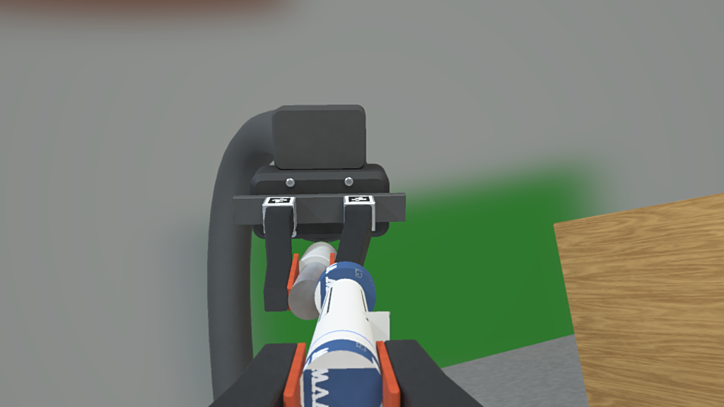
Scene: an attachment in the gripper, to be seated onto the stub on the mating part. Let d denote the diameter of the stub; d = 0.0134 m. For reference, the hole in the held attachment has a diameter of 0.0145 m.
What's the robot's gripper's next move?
Tilt the attachment's back end 9° toward the top of the picture, pivoting on its leading end. Move the attachment 12 mm to the left and 4 mm toward the bottom of the picture. Then slide it straight on.
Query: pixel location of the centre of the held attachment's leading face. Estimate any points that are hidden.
(345, 289)
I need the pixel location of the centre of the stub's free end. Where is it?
(308, 299)
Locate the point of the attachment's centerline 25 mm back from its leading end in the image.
(344, 317)
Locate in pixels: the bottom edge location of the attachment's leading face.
(345, 317)
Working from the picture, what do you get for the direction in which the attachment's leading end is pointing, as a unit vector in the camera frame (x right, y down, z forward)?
[-0.01, -0.16, 0.99]
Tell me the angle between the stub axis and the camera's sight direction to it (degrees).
10
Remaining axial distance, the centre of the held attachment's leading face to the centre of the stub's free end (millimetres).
Unclear from nearly end-on: about 0 to 15 mm. A look from the side would settle it.
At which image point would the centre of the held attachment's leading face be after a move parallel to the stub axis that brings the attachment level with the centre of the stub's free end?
(345, 288)
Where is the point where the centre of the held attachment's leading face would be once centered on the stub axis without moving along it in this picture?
(307, 301)
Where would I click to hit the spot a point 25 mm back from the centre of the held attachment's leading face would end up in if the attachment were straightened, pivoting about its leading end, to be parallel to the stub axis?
(346, 303)
